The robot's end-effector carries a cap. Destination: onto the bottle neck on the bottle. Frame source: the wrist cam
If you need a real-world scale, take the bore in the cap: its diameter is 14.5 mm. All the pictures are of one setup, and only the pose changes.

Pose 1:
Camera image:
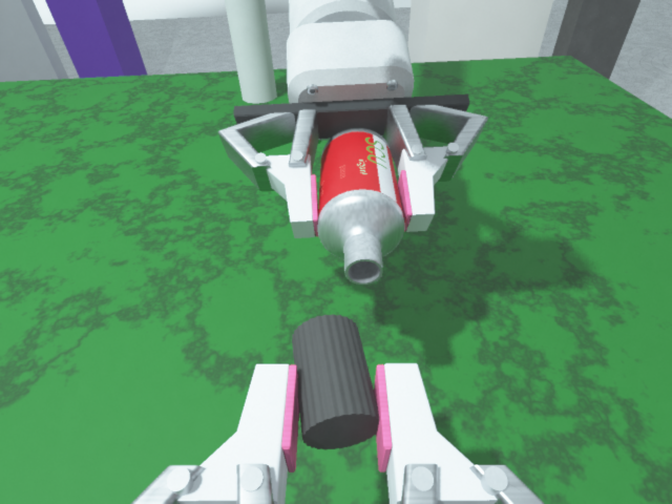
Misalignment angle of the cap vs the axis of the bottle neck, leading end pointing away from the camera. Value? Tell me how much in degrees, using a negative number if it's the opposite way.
0

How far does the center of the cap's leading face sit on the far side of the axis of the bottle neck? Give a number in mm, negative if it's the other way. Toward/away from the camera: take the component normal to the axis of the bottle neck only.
-3

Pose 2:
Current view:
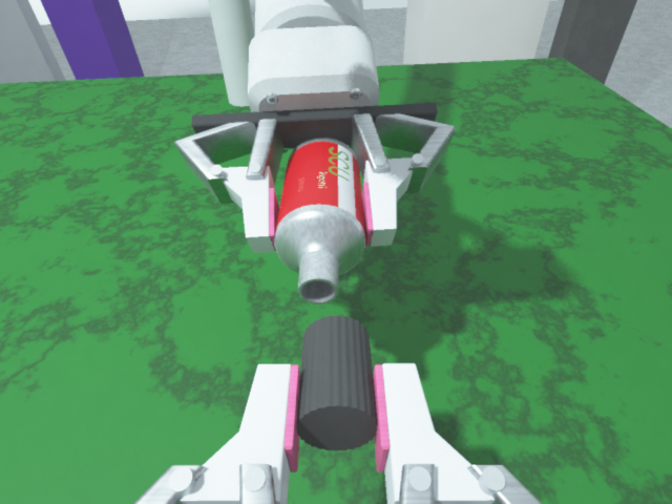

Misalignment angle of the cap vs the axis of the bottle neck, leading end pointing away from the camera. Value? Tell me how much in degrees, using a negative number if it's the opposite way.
8

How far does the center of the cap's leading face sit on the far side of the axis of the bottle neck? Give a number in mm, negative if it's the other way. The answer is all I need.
0

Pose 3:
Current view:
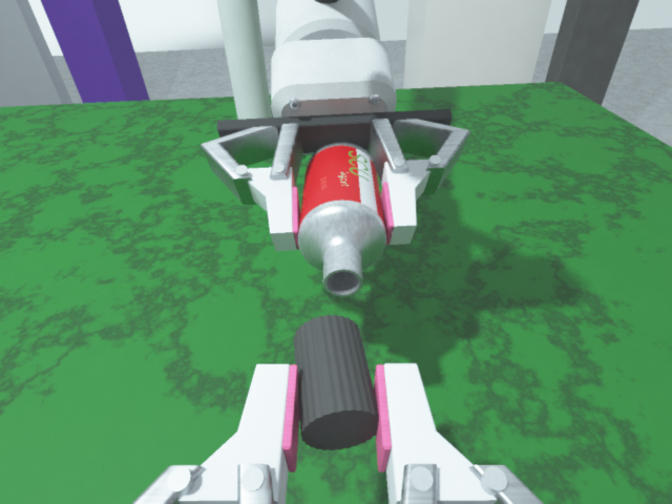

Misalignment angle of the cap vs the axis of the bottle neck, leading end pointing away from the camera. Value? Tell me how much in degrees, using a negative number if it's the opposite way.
0

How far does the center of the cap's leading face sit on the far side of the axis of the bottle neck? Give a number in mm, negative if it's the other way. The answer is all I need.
0

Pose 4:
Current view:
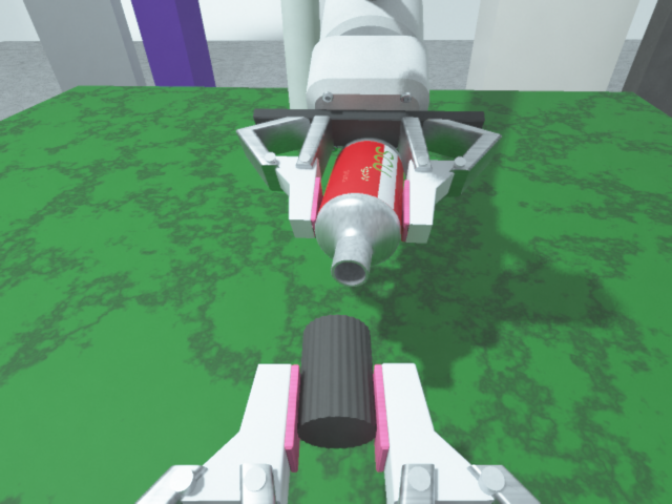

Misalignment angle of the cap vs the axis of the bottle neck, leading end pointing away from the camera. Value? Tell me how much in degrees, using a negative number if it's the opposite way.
-2

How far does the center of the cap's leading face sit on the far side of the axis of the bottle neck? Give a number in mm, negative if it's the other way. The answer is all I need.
-2

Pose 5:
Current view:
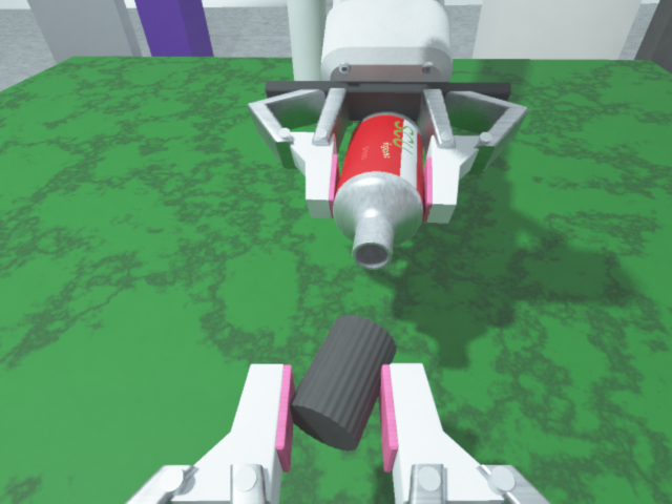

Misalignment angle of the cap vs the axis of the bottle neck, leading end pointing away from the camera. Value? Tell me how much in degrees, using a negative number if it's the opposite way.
-2

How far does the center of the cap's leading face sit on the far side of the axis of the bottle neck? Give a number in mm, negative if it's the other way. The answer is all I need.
4

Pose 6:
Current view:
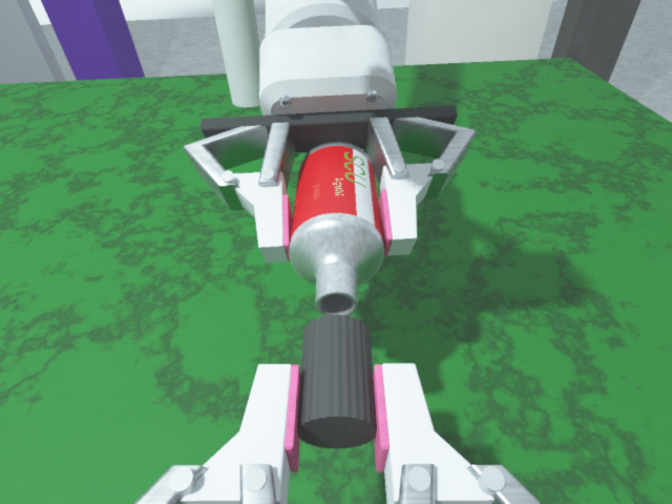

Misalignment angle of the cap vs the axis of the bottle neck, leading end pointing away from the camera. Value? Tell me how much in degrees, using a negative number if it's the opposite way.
0

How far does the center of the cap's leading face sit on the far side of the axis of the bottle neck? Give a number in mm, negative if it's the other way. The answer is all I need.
0

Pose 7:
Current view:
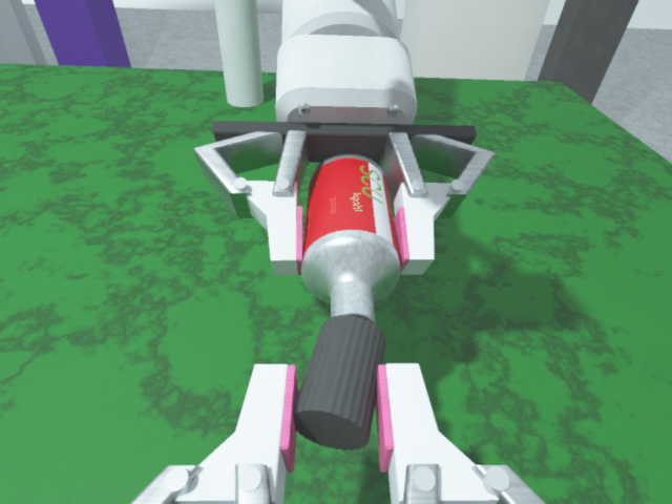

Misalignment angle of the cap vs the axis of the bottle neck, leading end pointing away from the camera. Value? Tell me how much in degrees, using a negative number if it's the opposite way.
2

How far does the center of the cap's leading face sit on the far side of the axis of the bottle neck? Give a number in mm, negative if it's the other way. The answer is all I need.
0

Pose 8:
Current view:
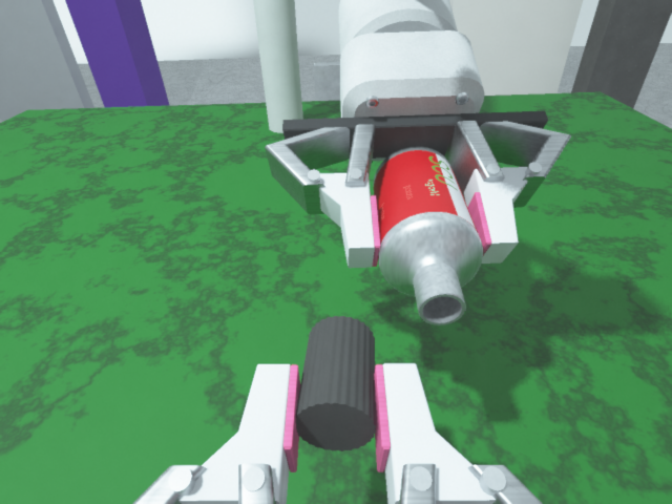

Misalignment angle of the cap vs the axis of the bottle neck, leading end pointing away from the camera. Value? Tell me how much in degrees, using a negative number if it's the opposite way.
5

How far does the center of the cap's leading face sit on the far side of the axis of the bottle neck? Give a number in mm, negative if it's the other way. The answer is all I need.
6
